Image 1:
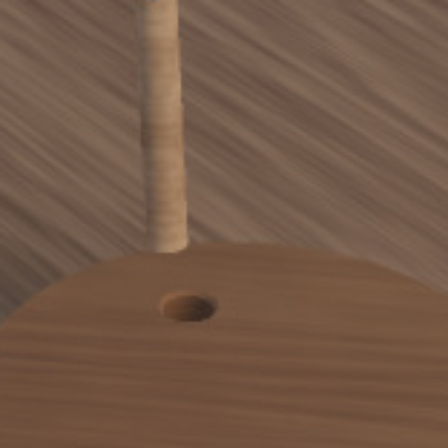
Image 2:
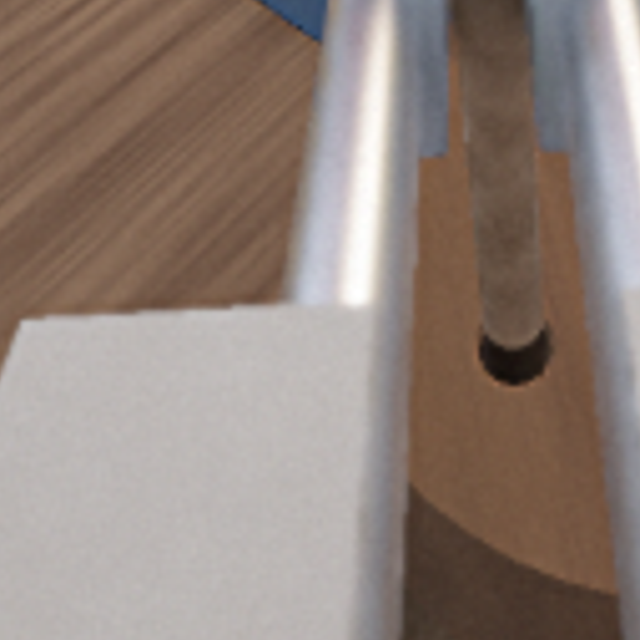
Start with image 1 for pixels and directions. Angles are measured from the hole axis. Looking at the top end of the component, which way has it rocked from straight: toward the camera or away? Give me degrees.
Away from the camera, 2°
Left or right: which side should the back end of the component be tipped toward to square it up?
Right
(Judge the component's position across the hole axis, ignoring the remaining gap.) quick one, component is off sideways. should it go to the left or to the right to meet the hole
to the right
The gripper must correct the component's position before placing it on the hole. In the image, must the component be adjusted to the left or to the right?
To the right
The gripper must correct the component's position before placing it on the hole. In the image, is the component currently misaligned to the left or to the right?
To the left
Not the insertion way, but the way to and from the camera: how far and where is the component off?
1.0 mm too far from the camera
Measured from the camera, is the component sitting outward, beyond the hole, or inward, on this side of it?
Outward
